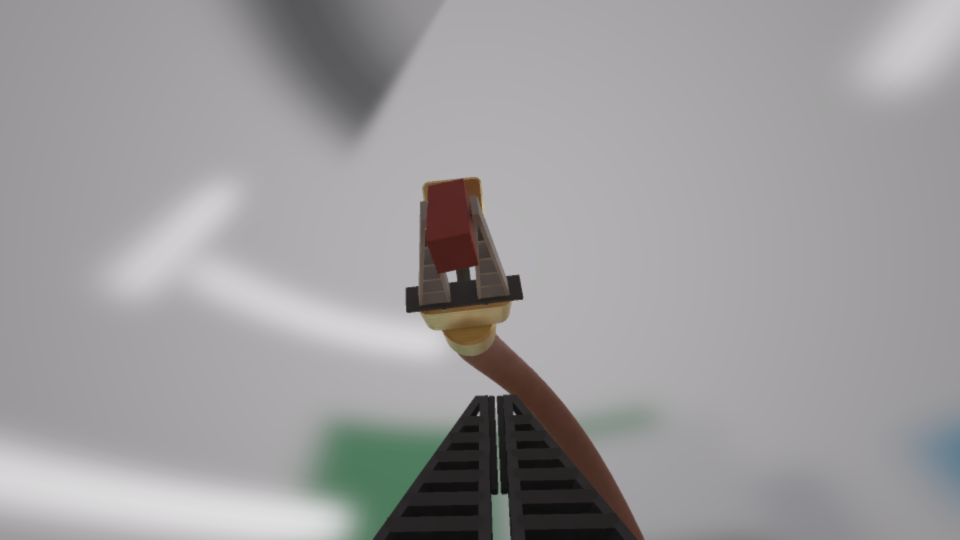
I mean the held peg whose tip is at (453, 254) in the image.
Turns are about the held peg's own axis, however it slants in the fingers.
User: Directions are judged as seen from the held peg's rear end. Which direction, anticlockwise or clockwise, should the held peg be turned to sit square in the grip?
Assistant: Anticlockwise
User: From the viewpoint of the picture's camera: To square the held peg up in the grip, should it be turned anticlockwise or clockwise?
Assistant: Clockwise
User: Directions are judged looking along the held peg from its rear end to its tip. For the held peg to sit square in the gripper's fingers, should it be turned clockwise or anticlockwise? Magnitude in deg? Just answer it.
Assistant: 7 degrees anticlockwise
